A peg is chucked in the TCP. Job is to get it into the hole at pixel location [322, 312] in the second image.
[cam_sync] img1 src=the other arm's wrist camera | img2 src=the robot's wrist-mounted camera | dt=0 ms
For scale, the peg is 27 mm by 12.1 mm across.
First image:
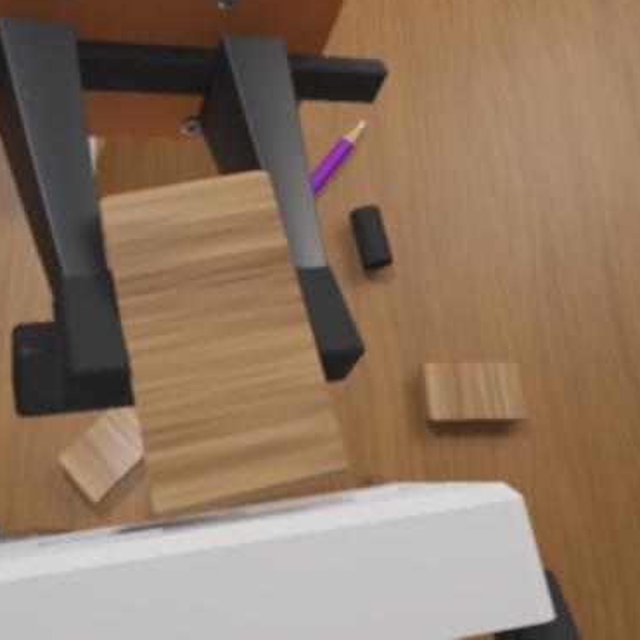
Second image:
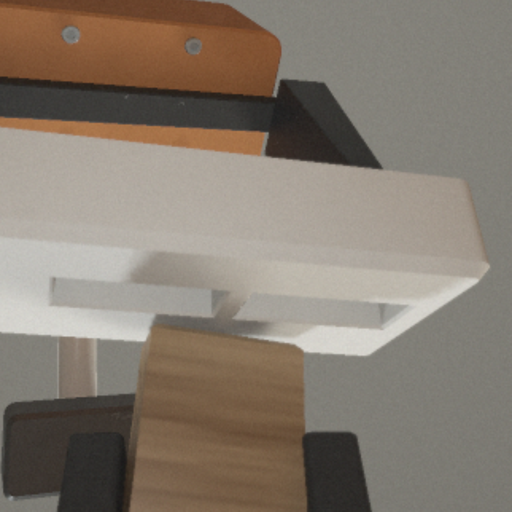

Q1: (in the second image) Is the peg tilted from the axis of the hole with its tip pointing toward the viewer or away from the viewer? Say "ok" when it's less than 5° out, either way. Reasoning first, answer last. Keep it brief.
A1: If it were straight, the peg would be seen about 74° from end-on
It's seen about 71° from end-on
Its rear end leans 74 - 71 = 3° toward the viewer, so its tip points away from the viewer
=> ok

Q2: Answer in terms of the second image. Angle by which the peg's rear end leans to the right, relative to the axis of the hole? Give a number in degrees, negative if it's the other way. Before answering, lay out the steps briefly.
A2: Tip at (220, 342)
20 mm back along its center line: (213, 466)
If it were straight, that would be at (221, 467)
The difference has a component of 7.5 px to the left
At about 6.11 px/mm, that's 7.5 / 6.11 = 1.2 mm
Its rear end leans asin(1.2 / 20) = 3° that way, so its tip points to the right
=> -3

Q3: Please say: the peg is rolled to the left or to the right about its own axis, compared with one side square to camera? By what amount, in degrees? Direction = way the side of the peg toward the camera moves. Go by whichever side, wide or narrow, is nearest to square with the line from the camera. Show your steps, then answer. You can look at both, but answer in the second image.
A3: Across its tip, its midline runs from (153, 332) to (285, 352)
Square to the camera, that would run from (153, 337) to (289, 347)
So it's rolled about 13° to the right
=> 13° right

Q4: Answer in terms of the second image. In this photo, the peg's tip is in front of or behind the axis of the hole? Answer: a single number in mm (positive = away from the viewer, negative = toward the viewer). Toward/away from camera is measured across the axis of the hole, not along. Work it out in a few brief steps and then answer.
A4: The second image: tip at (220, 342), hole at (322, 312)
The first image: tip at (250, 499), hole at (330, 499)
Let g be the gap along the axis, d the offset away from the second image's camera, and s the offset to the right in the second image
s ≈ -18.0 mm
In the second image it looks 4.3 mm out along the axis: 0.95 g + 0.31 d + 0.02 s = 4.3
In the first image it looks -11.1 mm across the axis (right is positive): 0.52 d + 0.85 s = -11.1
Solving: g = 2.3 mm, d = 8.1 mm
=> 8.1

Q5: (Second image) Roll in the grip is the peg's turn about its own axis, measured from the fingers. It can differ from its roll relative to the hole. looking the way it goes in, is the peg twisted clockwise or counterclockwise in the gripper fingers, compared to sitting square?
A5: clockwise
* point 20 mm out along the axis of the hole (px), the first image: (306, 373)
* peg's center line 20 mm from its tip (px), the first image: (219, 360)
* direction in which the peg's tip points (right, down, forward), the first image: [0.21, 0.90, -0.37]
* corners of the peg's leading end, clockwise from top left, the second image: (158, 323), (294, 344), (277, 360), (149, 341)
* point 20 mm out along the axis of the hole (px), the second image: (335, 442)
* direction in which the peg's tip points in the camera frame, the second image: [0.07, -0.79, 0.61]
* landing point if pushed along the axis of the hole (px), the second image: (220, 329)
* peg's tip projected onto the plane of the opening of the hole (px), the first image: (252, 516)
